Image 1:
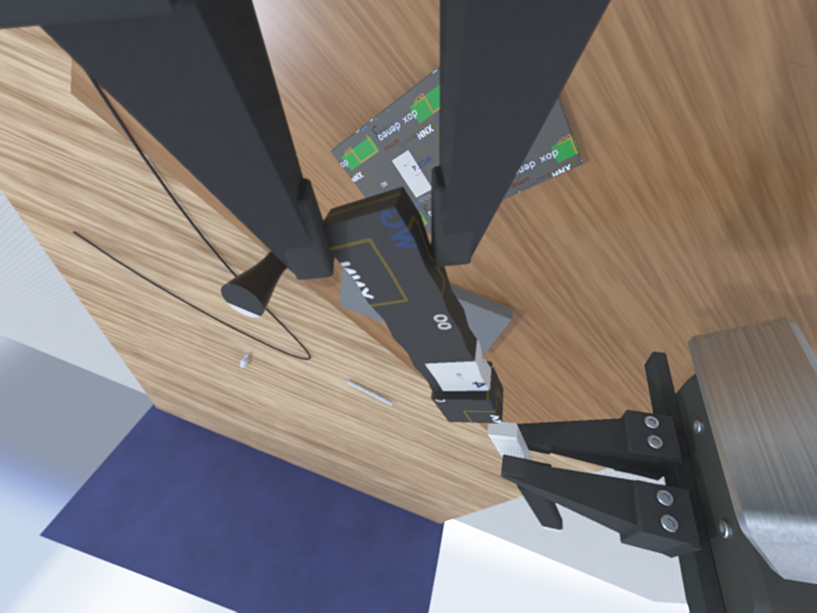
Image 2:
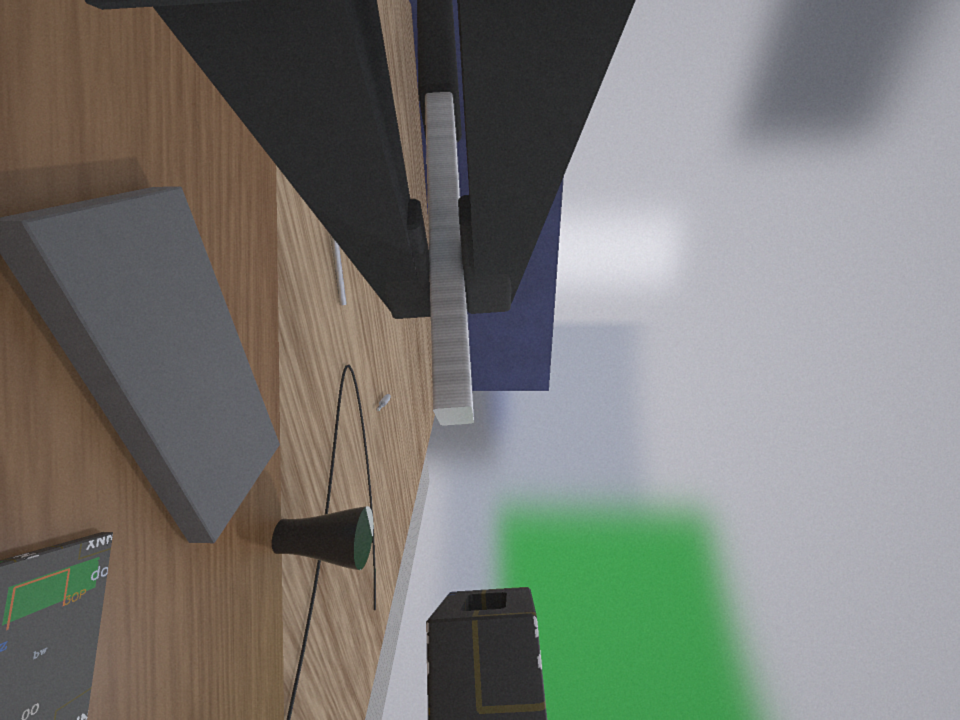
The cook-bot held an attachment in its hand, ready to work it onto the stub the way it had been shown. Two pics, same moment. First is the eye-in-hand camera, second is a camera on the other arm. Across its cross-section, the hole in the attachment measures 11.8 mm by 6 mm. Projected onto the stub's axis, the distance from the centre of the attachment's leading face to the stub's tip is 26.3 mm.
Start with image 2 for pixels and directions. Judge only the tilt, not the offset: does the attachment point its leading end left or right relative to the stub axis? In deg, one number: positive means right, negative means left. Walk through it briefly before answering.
Leading end at (485, 600)
10 mm back along its center line: (490, 686)
If it were straight, that would be at (490, 686)
The difference has a component of 0.0 px left
At about 7.48 px/mm, that's 0.0 / 7.48 = 0.0 mm
Its back end leans asin(0.0 / 10) = 0° that way
So: 0
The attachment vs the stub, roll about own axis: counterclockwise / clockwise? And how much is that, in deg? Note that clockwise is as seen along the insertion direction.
Counterclockwise, 3°
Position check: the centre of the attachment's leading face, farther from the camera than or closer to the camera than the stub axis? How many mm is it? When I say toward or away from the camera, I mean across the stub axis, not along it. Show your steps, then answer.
Image 2: leading end at (485, 600), stub at (455, 416)
Image 1: leading end at (475, 404), stub at (502, 428)
Let g be the gap along the axis, d the offset away from image 2's camera, and s the offset to the right in image 2
s ≈ 3.1 mm
In image 2 it looks 26.2 mm out along the axis: 0.97 g + 0.23 d - 0.01 s = 26.2
In image 1 it looks -4.2 mm across the axis (right is positive): -0.82 d - 0.58 s = -4.2
Solving: g = 26.3 mm, d = 2.9 mm
So: Farther, 2.9 mm
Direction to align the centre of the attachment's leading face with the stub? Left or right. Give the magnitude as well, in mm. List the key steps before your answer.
Leading end at (485, 600), stub at (455, 416)
Gap along the axis ≈ 26.3 mm
Pushed straight on, it lands at (473, 419)
Its miss has a component of 18.7 px right
Scale that way ≈ 6.13 px/mm
Offset = 18.7 / 6.13 = 3.1 mm
So: Left, 3.1 mm
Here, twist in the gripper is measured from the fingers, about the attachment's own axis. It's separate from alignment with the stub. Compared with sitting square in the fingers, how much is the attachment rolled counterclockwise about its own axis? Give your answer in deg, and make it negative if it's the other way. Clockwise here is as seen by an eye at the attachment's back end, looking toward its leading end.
-18
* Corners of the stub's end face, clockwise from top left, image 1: (488, 420), (517, 423), (516, 437), (487, 434)
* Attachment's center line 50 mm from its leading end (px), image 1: (422, 314)
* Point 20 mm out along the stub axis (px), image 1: (489, 405)
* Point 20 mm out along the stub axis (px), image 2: (461, 555)
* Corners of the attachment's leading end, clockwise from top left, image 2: (448, 591), (530, 586), (536, 613), (424, 620)
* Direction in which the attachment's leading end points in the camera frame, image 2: [-0.07, -0.93, 0.36]
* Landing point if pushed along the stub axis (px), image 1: (493, 435)
